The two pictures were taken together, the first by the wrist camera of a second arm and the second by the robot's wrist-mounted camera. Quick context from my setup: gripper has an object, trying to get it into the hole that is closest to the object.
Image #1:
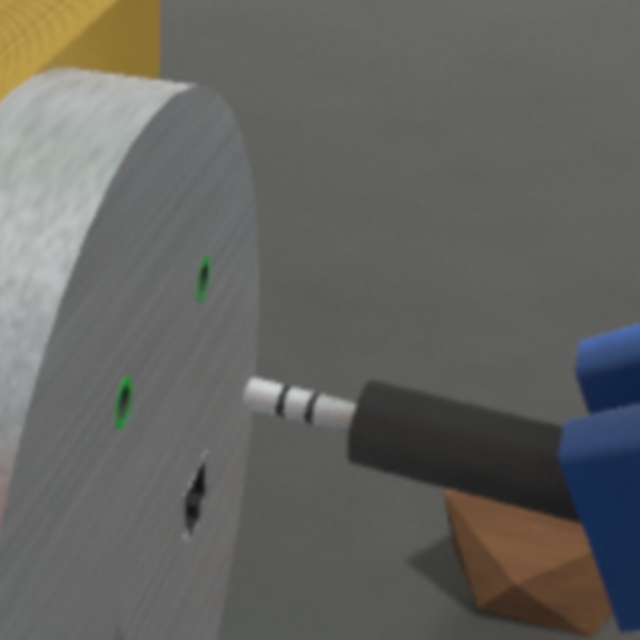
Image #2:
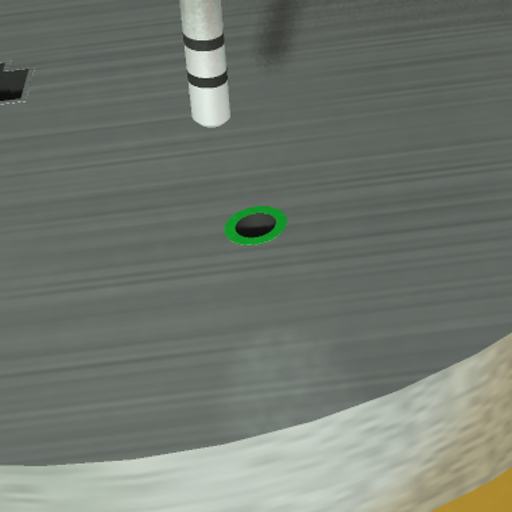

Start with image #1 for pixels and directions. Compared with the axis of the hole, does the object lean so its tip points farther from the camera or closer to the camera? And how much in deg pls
farther, 7°

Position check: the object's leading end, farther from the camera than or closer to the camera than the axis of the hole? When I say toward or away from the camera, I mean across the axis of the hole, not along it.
closer

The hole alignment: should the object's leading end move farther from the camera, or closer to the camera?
farther

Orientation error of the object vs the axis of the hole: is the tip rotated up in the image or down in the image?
up

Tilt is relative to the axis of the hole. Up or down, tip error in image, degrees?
Up 5°
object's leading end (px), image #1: (247, 391)
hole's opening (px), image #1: (123, 402)
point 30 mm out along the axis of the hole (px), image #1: (375, 445)
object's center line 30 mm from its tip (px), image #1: (499, 456)
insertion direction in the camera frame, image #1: [-0.97, -0.17, 0.18]
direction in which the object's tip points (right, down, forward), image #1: [-0.92, -0.25, 0.30]
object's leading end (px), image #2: (211, 120)
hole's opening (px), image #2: (255, 225)
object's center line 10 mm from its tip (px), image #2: (201, 16)
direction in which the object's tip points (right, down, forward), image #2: [-0.06, 0.67, 0.74]
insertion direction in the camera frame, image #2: [0.08, 0.65, 0.76]
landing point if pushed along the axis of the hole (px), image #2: (245, 247)
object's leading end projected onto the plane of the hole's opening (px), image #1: (126, 371)
